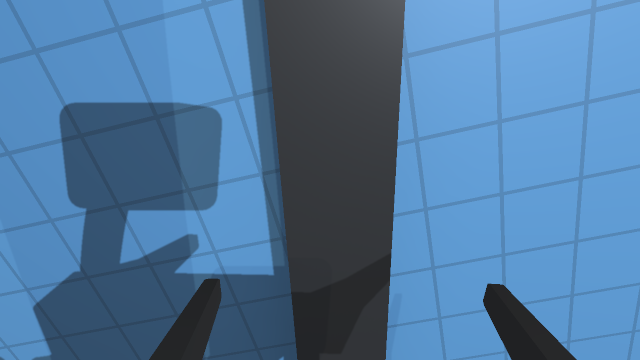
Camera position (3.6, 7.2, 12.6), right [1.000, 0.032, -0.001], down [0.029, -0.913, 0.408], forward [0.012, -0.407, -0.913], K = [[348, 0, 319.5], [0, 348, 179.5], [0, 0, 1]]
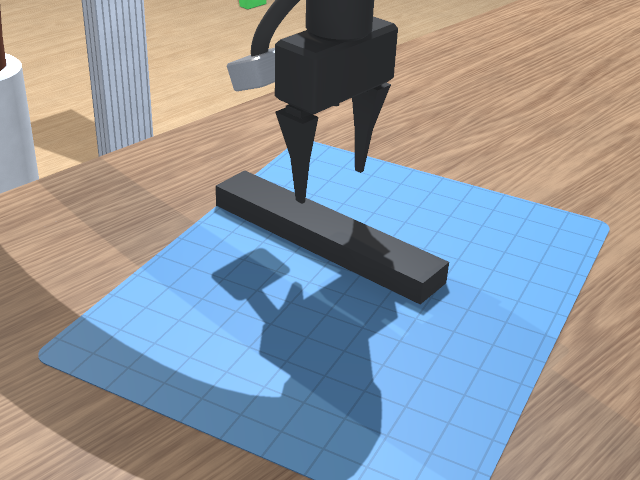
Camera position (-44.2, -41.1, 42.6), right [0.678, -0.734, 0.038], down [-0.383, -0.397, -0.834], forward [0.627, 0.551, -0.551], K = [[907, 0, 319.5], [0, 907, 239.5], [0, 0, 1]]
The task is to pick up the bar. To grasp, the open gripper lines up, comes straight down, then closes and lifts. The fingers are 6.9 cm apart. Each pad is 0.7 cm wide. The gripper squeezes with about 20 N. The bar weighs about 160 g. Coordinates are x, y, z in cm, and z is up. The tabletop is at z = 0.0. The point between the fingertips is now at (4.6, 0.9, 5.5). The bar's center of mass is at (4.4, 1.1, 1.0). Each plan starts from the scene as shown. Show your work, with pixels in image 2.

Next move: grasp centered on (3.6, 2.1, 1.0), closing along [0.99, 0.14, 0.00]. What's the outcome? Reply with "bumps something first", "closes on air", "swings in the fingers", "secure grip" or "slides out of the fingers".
Open fingertips: (285, 249) and (332, 214)
Their height above the table: 1.0 cm
Way in: clear.
The fingers overlap it by 1.1 cm from their tips.
Width at the pads: 3.7 cm
Once gripped, the pads press on it head-on.
Weight: about 160 g
Center of mass: (325, 232), 1.1 cm horizontally from the middle of where it's gripped
The pads can hold that.
Answer: secure grip

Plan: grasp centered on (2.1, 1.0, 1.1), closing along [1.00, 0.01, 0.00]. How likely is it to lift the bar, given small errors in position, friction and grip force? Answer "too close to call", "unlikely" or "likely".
Open fingertips: (277, 259) and (334, 226)
Their height above the table: 1.1 cm
Way in: a finger hits the bar at (334, 215).
Answer: unlikely

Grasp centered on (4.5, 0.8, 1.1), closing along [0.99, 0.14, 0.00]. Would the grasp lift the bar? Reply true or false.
Open fingertips: (304, 250) and (350, 215)
Their height above the table: 1.1 cm
Way in: clear.
The fingers overlap it by 1.0 cm from their tips.
Width at the pads: 3.7 cm
Once gripped, the pads press on it head-on.
Weight: about 160 g
Center of mass: (325, 232), 0.3 cm horizontally from the middle of where it's gripped
The pads can hold that.
Answer: true

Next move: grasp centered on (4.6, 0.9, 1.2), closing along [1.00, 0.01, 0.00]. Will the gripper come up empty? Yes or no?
Open fingertips: (300, 246) and (354, 215)
Their height above the table: 1.2 cm
Way in: clear.
The fingers overlap it by 0.9 cm from their tips.
Width at the pads: 3.7 cm
Once gripped, the pads press on it head-on.
Weight: about 160 g
Center of mass: (325, 232), 0.1 cm horizontally from the middle of where it's gripped
The pads can hold that.
Answer: No

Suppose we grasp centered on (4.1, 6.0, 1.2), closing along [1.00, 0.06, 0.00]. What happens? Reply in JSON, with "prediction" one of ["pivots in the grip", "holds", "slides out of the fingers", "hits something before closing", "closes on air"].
Open fingertips: (253, 225) and (306, 194)
Their height above the table: 1.2 cm
Way in: clear.
The fingers overlap it by 0.9 cm from their tips.
Width at the pads: 3.7 cm
Once gripped, the pads press on it head-on.
Weight: about 160 g
Center of mass: (325, 232), 5.0 cm horizontally from the middle of where it's gripped
The pads can hold that.
Answer: {"prediction": "holds"}
